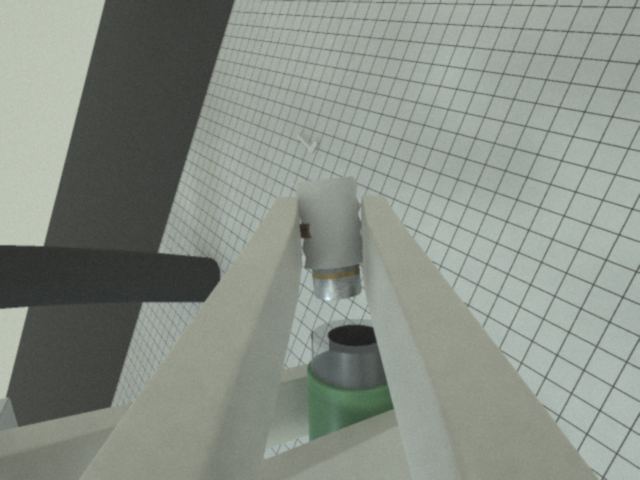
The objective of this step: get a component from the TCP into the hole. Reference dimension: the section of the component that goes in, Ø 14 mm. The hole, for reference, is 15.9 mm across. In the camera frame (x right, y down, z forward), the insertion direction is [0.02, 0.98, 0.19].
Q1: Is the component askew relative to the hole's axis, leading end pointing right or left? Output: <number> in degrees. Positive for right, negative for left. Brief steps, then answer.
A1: Leading end at [338, 294]
30 mm back along its center line: [326, 192]
If it were straight, that would be at [337, 192]
The difference has a component of 10.4 px left
At about 3.51 px/mm, that's 10.4 / 3.51 = 3.0 mm
Its back end leans asin(3.0 / 30) = 6° that way, so its leading end points right
=> +6

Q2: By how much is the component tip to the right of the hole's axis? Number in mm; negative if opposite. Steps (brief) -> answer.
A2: Leading end at [338, 294], hole at [355, 334]
Gap along the axis ≈ 13.2 mm
Pushed straight in, it lands at [339, 336]
Its miss has a component of 16.0 px left
Scale that way ≈ 3.33 px/mm
Offset = 16.0 / 3.33 = 4.8 mm
=> -4.8

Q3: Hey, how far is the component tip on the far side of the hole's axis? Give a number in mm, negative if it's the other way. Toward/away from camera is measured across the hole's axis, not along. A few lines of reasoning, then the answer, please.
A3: Leading end at [338, 294], hole at [355, 334]
Gap along the axis ≈ 13.2 mm
Pushed straight in, it lands at [339, 336]
Its miss has a component of 1.9 px to the near side
Scale that way ≈ 1.32 px/mm
Offset = 1.9 / 1.32 = 1.4 mm
=> -1.4

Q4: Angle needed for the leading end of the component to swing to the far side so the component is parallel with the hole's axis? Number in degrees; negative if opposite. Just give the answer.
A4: +5

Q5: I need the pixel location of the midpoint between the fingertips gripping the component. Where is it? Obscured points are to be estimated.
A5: [330, 231]
